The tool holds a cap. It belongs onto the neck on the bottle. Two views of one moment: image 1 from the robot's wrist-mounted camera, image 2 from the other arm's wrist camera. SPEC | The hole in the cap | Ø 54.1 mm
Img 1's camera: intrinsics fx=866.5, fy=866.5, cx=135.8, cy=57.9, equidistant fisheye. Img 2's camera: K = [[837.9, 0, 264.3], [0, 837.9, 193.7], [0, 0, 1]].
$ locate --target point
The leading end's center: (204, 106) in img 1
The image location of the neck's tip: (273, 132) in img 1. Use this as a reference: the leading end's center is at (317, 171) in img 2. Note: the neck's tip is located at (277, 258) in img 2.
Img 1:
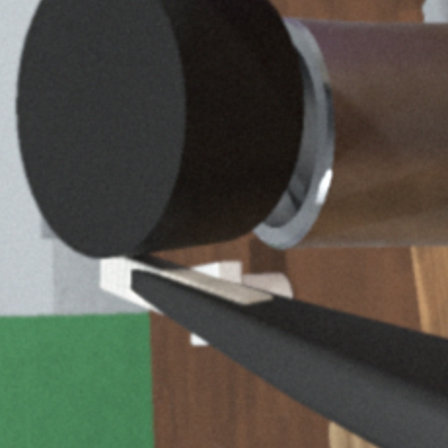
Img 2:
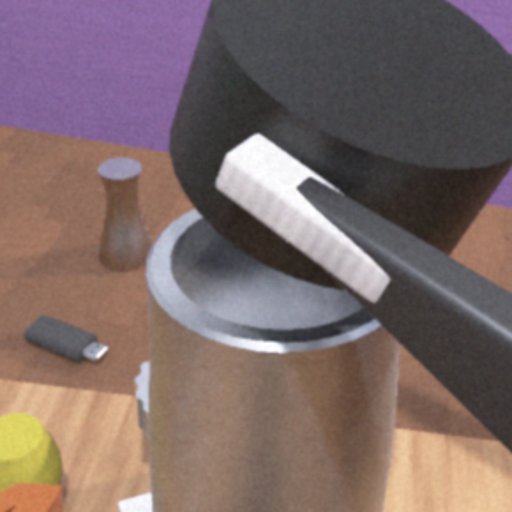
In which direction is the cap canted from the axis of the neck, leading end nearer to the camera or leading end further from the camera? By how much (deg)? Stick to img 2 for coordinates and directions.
Further, 11°
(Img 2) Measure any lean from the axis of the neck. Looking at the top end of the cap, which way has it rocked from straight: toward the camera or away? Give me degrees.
Toward the camera, 11°
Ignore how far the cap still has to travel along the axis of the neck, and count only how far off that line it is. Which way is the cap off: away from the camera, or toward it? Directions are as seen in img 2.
away
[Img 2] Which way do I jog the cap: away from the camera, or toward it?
toward
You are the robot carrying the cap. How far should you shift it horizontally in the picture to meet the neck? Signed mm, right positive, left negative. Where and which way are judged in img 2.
-6.7 mm
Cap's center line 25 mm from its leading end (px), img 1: (107, 108)
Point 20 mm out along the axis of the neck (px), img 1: (189, 131)
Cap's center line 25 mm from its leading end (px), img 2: (369, 67)
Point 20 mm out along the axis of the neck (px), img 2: (281, 171)
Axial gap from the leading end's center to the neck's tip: 18.7 mm
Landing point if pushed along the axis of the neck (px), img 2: (311, 252)
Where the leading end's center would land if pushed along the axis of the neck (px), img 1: (283, 109)
